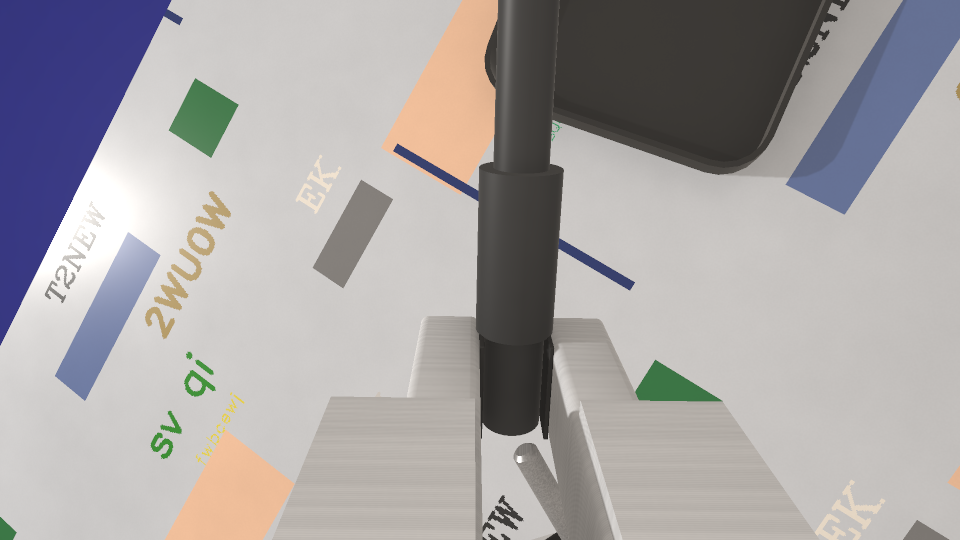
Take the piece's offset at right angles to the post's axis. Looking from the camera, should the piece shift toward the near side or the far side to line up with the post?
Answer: Near side
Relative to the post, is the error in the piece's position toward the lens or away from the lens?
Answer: Away from the lens
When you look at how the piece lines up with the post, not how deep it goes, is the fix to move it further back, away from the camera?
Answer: No
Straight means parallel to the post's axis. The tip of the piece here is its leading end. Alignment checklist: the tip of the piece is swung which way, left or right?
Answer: left
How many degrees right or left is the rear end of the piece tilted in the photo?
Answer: 27° right.
